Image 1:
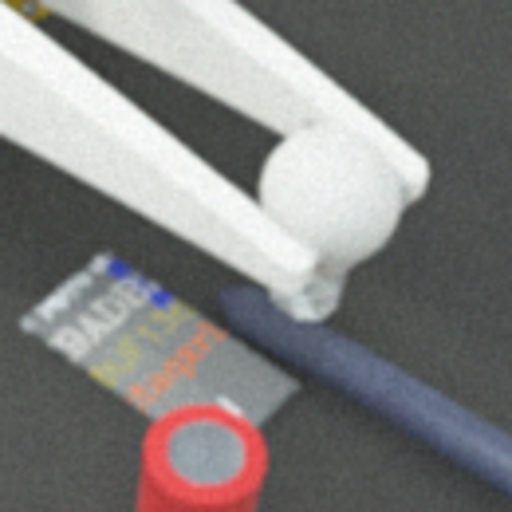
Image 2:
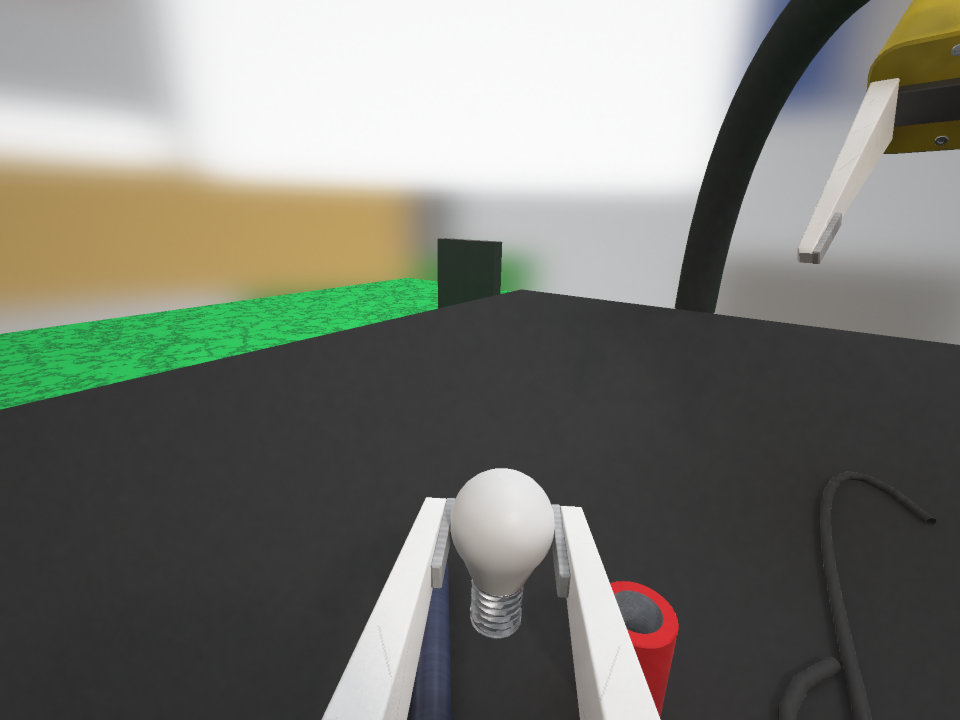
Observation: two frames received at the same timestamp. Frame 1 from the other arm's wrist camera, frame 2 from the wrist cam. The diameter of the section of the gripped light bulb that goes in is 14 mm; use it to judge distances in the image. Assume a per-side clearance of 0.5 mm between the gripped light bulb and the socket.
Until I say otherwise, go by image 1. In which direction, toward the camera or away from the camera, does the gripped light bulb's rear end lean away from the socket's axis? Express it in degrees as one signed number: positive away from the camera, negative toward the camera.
-3
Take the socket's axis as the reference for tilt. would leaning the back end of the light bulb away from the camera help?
yes
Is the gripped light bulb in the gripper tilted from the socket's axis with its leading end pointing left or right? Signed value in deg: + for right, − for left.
-2
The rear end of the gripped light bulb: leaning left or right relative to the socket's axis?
Right
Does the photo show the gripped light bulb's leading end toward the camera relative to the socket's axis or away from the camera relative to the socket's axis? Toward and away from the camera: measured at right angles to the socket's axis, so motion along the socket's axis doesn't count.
Away
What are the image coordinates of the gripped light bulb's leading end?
(304,294)
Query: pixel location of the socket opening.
(205,452)
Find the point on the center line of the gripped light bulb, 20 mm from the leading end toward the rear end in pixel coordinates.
(321,230)
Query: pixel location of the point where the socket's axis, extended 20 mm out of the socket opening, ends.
(217,388)
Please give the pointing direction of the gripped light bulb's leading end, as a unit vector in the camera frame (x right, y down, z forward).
[0.03, 0.51, 0.86]
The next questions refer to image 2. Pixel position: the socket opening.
(635,611)
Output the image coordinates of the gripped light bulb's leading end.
(495,618)
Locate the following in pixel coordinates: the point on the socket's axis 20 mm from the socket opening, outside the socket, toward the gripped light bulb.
(644,554)
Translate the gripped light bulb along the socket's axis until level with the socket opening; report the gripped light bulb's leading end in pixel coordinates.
(494,633)
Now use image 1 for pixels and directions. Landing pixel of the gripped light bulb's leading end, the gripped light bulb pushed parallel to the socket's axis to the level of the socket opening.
(300,310)
